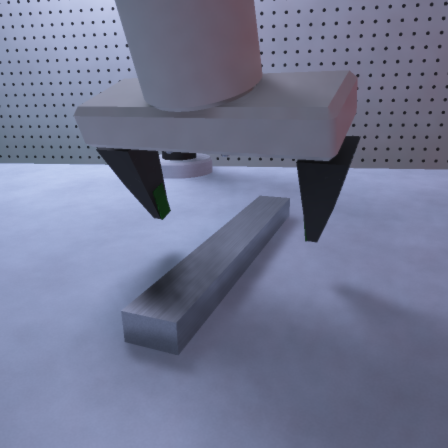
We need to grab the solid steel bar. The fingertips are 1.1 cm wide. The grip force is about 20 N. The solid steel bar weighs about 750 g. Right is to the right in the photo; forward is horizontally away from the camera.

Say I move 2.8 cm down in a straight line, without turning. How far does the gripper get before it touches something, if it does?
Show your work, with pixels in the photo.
Path of the gripper's tip: [231, 224] to [232, 263]
Height above the table: 2.4 cm to -0.4 cm
After 2.4 cm, a finger hits the table at [303, 276].
Answer: About 2.4 cm
